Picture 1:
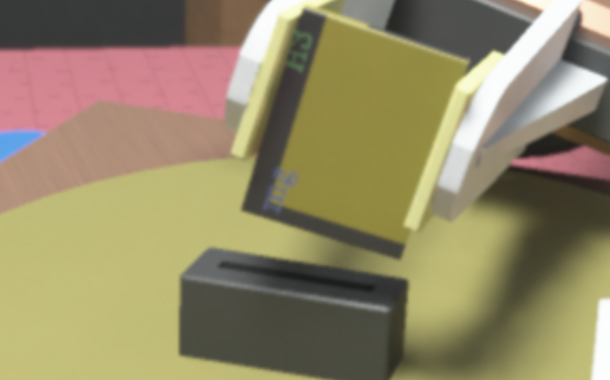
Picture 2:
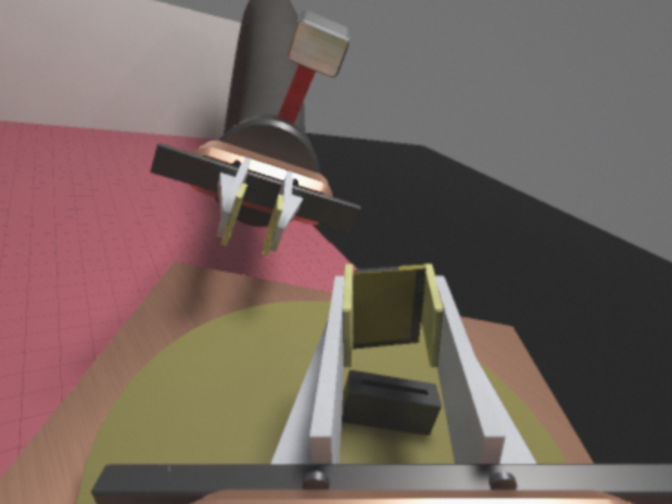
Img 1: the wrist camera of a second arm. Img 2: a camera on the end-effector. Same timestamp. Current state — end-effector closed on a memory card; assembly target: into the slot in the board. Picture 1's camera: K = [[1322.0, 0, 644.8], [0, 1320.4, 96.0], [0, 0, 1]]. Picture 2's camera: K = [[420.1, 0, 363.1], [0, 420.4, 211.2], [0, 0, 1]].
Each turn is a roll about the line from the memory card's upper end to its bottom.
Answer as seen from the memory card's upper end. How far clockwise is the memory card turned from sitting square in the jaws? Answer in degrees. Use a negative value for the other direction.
-9

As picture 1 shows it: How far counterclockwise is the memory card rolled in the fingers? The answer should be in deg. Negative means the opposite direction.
9
